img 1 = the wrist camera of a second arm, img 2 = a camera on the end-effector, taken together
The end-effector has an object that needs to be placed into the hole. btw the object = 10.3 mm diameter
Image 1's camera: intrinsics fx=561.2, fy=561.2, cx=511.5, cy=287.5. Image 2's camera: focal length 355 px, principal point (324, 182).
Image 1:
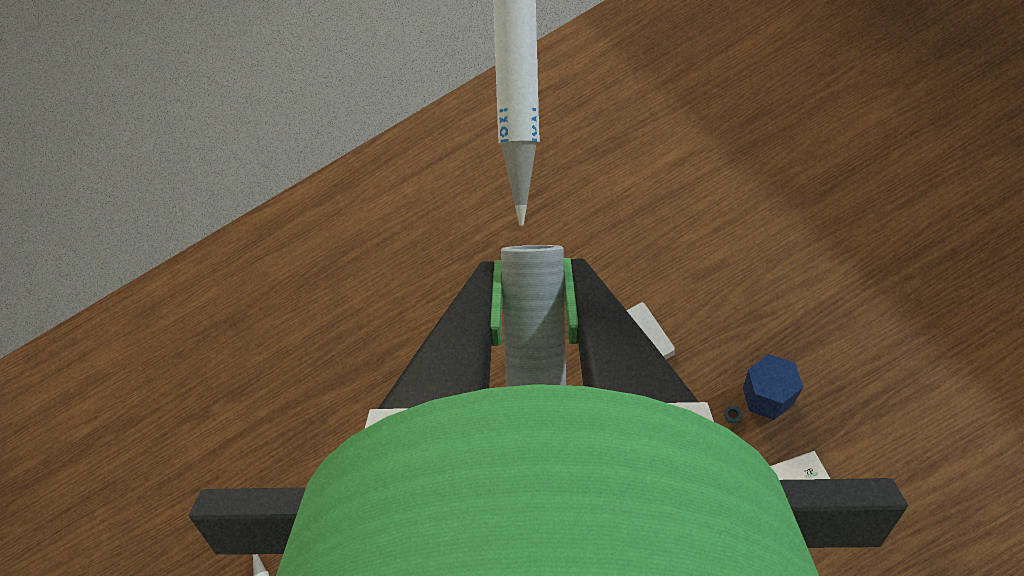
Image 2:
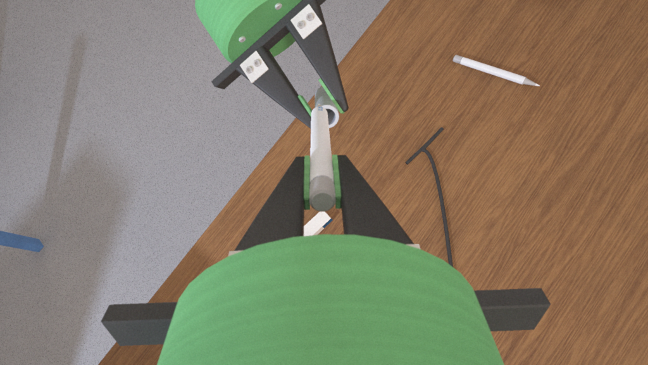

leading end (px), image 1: (521, 225)
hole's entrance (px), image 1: (532, 247)
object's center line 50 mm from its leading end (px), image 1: (514, 18)
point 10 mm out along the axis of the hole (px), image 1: (530, 211)
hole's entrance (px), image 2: (326, 117)
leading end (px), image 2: (319, 104)
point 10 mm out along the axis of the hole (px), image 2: (327, 121)
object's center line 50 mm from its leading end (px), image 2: (320, 131)
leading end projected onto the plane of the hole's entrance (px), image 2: (318, 101)
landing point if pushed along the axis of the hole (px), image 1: (522, 251)
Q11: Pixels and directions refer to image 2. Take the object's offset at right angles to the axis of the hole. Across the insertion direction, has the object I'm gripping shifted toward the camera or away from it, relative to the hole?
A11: It has shifted toward the camera.
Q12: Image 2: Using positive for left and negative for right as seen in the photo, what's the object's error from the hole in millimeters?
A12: +4.9 mm
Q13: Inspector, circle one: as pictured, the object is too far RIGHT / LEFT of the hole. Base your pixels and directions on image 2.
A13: Left
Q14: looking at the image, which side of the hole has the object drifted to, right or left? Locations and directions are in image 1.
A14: left
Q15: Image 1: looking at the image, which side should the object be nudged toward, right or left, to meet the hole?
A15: right
